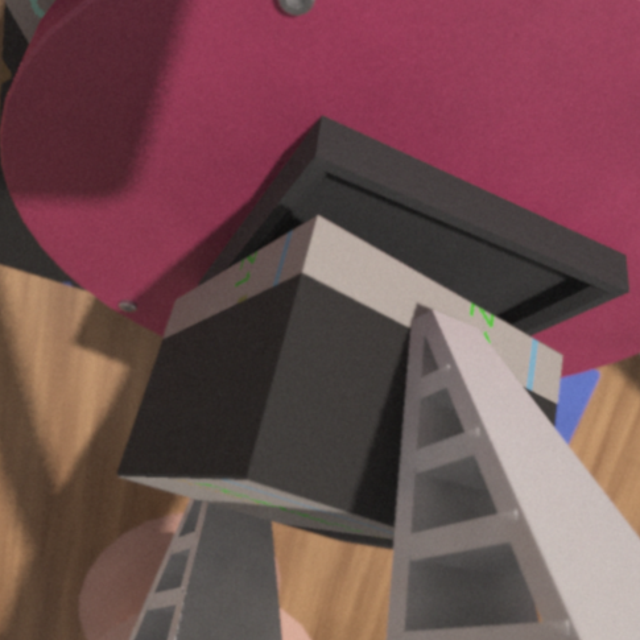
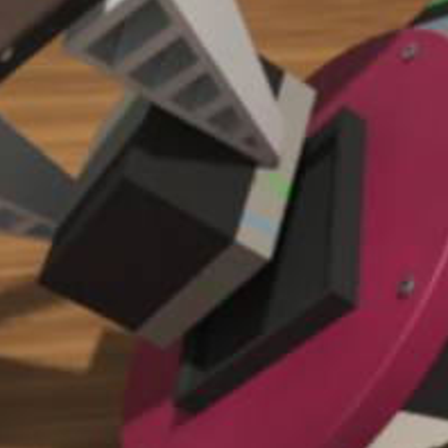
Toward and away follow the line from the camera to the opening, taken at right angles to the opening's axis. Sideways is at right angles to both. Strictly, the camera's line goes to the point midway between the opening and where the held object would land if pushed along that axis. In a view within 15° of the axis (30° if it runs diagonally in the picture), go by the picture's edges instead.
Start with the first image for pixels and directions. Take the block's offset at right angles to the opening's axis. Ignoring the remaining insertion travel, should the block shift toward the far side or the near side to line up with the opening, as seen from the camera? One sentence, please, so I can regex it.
It should shift toward the far side.
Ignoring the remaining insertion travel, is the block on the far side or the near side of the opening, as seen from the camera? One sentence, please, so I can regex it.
It is on the near side.
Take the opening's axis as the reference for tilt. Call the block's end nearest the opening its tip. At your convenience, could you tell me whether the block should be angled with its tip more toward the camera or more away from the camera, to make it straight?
Away
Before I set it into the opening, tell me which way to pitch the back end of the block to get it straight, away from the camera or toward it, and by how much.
Toward the camera by 4°
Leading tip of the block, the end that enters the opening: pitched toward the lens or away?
Toward the lens
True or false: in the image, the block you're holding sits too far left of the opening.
True
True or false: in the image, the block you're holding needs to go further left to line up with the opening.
False
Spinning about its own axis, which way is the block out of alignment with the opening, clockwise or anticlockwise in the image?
It's out clockwise.
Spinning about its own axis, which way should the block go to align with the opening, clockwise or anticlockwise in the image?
It should go anticlockwise.
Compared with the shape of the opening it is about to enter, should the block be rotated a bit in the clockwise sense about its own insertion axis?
No
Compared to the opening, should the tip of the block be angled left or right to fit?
Left.
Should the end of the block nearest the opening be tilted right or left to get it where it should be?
left
